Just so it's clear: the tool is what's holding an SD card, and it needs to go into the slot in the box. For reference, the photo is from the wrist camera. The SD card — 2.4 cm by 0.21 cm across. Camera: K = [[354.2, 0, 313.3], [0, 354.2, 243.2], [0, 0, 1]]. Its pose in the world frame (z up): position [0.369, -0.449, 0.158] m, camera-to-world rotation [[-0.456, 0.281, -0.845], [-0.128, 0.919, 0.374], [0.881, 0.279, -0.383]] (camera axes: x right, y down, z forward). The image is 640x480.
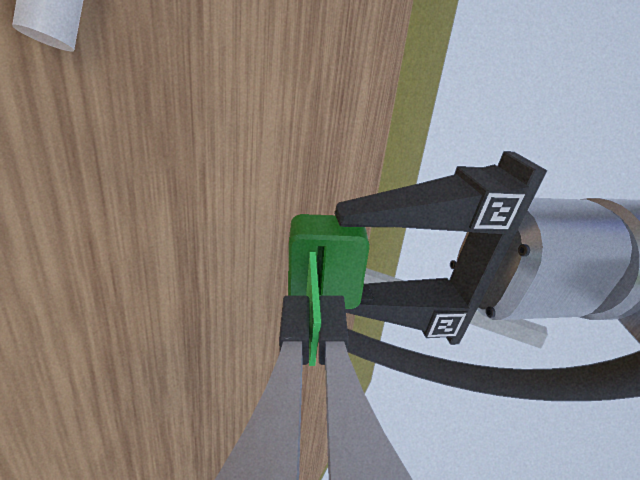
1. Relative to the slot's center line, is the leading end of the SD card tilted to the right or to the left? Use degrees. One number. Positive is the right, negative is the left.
-3
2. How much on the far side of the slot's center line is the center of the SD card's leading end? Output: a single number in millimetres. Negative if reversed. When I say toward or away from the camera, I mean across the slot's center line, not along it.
0
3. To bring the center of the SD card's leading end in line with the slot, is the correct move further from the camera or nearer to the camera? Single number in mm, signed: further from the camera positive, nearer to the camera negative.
0
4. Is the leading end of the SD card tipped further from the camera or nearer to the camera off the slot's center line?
nearer
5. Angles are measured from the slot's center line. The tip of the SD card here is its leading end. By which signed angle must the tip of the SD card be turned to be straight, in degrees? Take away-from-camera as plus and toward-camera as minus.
+6°
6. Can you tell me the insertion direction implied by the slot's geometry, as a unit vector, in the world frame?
[-0.86, -0.21, -0.47]
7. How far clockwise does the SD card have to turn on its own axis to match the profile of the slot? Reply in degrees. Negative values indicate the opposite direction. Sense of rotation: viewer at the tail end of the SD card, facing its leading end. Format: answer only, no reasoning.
-1
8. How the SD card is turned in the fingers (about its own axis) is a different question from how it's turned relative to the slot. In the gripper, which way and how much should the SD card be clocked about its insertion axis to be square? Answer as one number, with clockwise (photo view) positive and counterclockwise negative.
-4°
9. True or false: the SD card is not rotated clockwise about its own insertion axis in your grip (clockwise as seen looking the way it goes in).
False
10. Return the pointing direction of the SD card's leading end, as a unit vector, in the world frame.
[-0.80, -0.30, -0.51]
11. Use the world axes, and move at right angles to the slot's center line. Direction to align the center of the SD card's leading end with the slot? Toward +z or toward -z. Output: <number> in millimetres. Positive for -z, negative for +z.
-3
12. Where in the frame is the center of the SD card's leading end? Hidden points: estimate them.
(310, 274)
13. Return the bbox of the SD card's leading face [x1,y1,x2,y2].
[306, 251, 315, 295]
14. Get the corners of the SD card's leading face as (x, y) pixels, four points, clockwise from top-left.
(309, 251), (315, 251), (311, 295), (306, 295)
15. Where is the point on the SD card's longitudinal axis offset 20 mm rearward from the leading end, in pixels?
(312, 315)
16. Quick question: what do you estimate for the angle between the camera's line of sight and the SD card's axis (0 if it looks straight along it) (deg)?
45
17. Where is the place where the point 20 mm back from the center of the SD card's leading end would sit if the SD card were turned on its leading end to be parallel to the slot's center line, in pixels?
(310, 311)
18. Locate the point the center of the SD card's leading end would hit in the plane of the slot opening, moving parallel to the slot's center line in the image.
(310, 272)
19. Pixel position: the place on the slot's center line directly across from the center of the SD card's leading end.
(319, 275)
